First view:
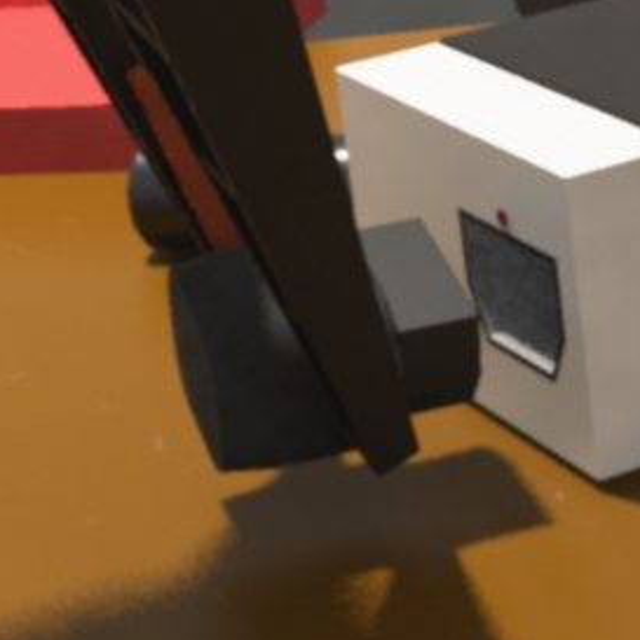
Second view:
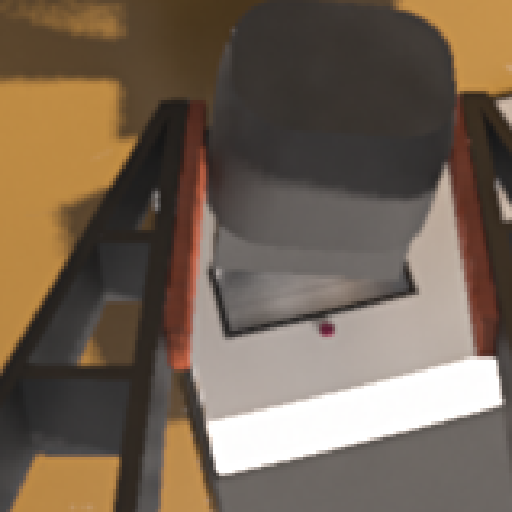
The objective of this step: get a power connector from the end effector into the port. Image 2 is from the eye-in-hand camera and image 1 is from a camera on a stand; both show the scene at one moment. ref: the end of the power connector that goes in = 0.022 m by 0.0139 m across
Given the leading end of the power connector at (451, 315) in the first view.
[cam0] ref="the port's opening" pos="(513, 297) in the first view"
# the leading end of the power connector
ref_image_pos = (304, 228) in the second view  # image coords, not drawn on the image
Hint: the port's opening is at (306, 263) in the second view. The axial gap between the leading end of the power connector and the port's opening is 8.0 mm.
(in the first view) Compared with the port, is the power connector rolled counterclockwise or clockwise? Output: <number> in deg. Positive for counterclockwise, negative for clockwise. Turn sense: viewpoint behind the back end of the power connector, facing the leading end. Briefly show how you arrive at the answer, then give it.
Across its leading end, its midline runs from (449, 264) to (453, 365)
Matched to the port, that would run from (445, 258) to (458, 371)
So it's rolled about 14° clockwise
Answer: -14
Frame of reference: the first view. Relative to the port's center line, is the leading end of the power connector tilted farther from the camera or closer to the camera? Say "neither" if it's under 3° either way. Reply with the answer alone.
Closer
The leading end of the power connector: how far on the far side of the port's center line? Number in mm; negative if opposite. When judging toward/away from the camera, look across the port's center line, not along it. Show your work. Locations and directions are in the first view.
The first view: leading end at (451, 315), port at (513, 297)
The second view: leading end at (304, 228), port at (306, 263)
Let g be the gap along the axis, d the offset away from the first view's camera, and s the offset downward in the first view
s ≈ -0.1 mm
In the first view it looks 7.3 mm out along the axis: 0.91 g + 0.4 d = 7.3
In the second view it looks 0.1 mm across the axis (right is positive): 0.82 d - 0.57 s = 0.1
Solving: g = 8.0 mm, d = 0.1 mm
Answer: 0.1
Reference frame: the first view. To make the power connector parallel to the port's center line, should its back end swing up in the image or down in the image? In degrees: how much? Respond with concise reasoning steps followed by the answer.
Leading end at (451, 315)
30 mm back along its center line: (194, 369)
If it were straight, that would be at (208, 387)
The difference has a component of 20.9 px up in the image
At about 9.03 px/mm, that's 20.9 / 9.03 = 2.3 mm
Its back end leans asin(2.3 / 30) = 4° that way, so its leading end points down in the image
Answer: 4° down
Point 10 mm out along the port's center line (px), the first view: (436, 320)
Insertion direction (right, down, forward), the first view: [0.86, -0.25, 0.44]
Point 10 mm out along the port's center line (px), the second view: (303, 219)
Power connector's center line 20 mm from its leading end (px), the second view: (330, 125)
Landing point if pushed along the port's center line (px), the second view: (306, 263)
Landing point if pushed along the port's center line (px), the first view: (513, 297)
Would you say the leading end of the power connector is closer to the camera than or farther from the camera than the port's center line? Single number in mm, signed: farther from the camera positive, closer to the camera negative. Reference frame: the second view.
0.0
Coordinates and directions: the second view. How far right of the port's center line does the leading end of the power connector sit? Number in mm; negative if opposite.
0.1
